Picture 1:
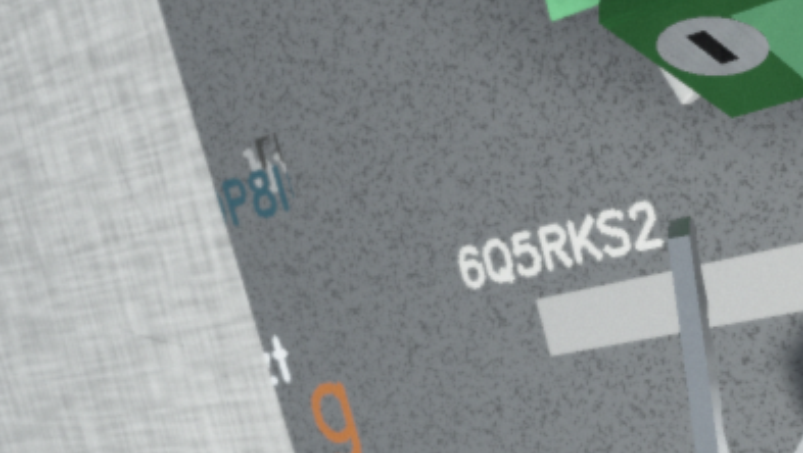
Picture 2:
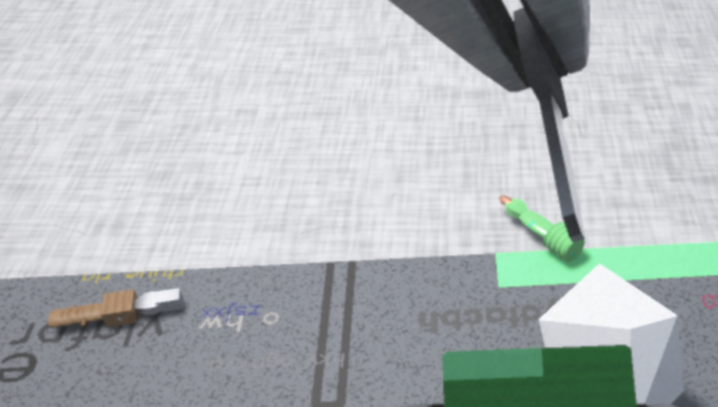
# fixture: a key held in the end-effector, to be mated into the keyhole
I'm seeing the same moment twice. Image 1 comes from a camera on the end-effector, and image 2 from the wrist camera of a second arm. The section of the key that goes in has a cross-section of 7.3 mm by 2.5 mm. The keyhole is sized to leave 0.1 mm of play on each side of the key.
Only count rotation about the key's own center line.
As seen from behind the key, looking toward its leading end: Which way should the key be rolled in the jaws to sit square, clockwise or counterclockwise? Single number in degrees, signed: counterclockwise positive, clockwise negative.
-9

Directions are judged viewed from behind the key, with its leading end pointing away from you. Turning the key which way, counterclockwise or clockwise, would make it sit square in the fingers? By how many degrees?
clockwise, 9 degrees

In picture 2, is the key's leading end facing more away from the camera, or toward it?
toward

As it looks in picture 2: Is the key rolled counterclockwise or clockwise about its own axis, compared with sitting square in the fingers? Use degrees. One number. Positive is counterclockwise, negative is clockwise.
-9
